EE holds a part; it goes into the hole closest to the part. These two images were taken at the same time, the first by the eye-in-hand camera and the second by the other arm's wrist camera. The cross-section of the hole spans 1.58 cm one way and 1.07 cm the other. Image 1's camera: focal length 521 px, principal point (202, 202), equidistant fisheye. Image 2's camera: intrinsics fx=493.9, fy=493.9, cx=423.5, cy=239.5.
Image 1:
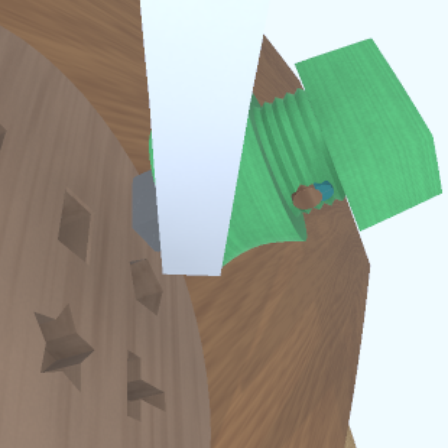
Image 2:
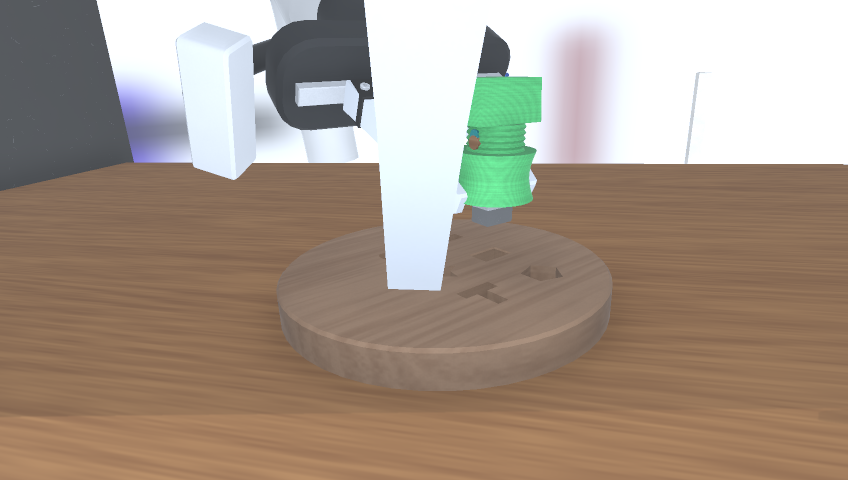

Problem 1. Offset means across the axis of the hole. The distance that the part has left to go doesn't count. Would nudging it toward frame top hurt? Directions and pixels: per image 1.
No

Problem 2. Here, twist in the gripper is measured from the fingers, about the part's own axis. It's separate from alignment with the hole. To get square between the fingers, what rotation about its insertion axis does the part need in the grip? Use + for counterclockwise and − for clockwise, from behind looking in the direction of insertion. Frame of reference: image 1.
-7.1°

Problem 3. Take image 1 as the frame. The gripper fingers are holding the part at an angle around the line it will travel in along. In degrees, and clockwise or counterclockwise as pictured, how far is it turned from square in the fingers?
7.1 degrees, counterclockwise

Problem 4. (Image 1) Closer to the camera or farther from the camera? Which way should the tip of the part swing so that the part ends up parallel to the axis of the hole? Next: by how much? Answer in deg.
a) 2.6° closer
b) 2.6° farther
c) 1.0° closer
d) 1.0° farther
b

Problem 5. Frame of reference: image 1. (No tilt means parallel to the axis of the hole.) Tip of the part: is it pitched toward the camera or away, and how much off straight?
Toward, 2.6°
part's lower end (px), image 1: (143, 214)
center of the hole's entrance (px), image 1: (77, 225)
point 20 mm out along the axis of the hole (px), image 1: (145, 196)
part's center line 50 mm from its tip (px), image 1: (347, 133)
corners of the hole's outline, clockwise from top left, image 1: (67, 189), (92, 212), (87, 262), (59, 239)
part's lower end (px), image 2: (491, 221)
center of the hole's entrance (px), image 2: (490, 253)
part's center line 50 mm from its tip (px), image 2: (497, 110)
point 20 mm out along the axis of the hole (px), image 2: (490, 214)
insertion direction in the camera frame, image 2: [0.04, 0.95, 0.32]
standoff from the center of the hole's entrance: 18 mm
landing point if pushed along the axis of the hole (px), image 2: (491, 256)
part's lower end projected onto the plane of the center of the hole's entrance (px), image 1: (84, 239)

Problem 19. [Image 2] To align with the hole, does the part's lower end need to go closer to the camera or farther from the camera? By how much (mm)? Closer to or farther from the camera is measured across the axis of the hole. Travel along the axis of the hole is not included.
farther, 4 mm
